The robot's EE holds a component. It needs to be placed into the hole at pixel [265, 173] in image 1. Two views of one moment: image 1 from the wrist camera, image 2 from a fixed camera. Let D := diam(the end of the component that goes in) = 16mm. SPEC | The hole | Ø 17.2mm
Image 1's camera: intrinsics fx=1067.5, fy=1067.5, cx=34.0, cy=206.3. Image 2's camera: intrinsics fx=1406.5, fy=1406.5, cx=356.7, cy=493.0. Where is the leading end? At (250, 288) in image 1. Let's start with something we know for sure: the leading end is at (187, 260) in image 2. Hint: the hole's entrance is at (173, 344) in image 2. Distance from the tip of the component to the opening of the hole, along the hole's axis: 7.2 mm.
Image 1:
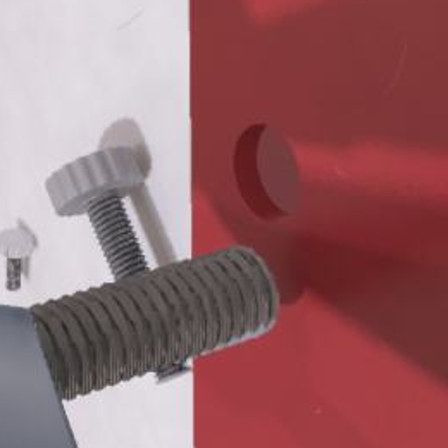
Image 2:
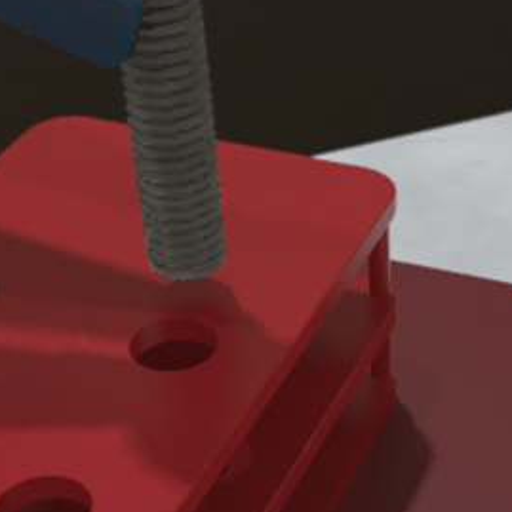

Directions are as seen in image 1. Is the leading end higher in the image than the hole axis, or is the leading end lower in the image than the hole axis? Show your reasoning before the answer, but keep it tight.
Leading end at (250, 288), hole at (265, 173)
Gap along the axis ≈ 7.2 mm
Pushed straight in, it lands at (282, 278)
Its miss has a component of 105.3 px toward the bottom of the picture
Scale that way ≈ 5.88 px/mm
Offset = 105.3 / 5.88 = 17.9 mm
So: Lower
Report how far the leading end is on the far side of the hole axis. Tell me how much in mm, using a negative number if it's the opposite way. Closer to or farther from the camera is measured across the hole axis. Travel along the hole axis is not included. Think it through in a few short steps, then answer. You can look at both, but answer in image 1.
Image 1: leading end at (250, 288), hole at (265, 173)
Image 2: leading end at (187, 260), hole at (173, 344)
Let g be the gap along the axis, d the offset away from image 1's camera, and s the offset downward in image 1
s ≈ 17.9 mm
In image 1 it looks 7.4 mm out along the axis: 0.78 g + 0.62 d - 0.04 s = 7.4
In image 2 it looks 5.1 mm across the axis (right is positive): 1.0 d + 0.06 s = 5.1
Solving: g = 7.2 mm, d = 4.0 mm
So: 4.0
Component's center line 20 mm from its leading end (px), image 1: (152, 320)
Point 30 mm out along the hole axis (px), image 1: (118, 212)
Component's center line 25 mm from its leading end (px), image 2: (174, 147)
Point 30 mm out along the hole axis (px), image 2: (155, 208)
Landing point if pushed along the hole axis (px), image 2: (191, 290)
